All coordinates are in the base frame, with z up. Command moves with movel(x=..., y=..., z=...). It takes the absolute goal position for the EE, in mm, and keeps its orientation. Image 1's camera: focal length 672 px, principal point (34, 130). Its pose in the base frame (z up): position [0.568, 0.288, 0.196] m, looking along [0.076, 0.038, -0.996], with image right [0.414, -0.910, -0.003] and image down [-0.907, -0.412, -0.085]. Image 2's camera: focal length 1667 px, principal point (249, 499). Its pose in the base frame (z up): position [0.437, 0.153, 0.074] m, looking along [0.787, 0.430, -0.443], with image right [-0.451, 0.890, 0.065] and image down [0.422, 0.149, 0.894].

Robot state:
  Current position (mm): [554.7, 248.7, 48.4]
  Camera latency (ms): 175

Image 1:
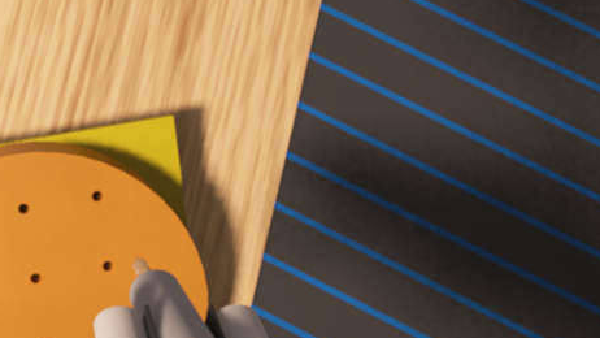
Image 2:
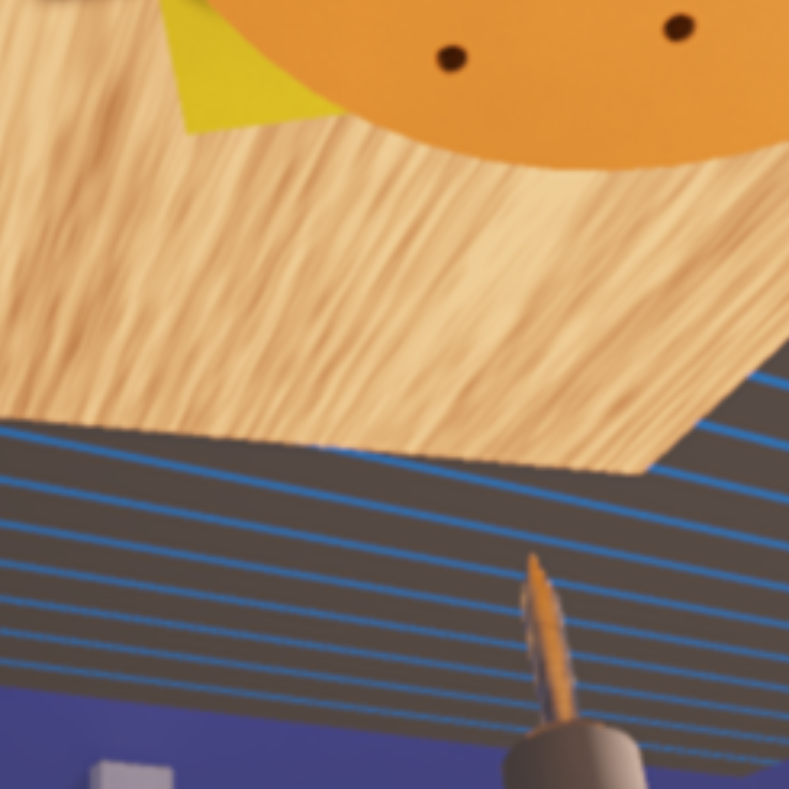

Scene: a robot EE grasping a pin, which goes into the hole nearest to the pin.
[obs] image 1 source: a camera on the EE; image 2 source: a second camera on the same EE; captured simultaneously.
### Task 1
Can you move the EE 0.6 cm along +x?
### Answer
movel(x=560.7, y=248.7, z=48.4)
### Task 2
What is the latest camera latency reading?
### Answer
175 ms
